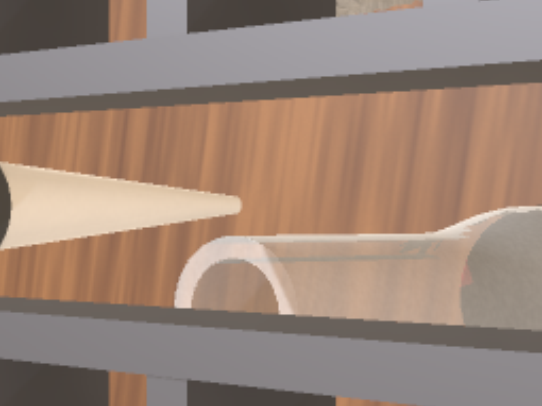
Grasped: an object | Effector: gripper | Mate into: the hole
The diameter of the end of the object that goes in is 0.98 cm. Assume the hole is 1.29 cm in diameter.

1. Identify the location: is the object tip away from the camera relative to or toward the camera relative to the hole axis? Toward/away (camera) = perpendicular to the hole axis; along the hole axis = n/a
Toward
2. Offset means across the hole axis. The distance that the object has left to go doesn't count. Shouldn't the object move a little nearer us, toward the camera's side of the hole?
No
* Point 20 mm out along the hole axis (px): (110, 319)
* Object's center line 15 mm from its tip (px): (132, 205)
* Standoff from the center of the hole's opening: 0.22 cm
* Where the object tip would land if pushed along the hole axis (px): (248, 205)
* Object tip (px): (235, 205)
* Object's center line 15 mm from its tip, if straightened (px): (142, 205)
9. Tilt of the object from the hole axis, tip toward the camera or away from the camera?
Toward
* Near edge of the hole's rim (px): (279, 314)
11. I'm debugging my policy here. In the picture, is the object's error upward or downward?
Upward
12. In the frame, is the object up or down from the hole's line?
It's up from the line in the frame.
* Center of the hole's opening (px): (233, 313)
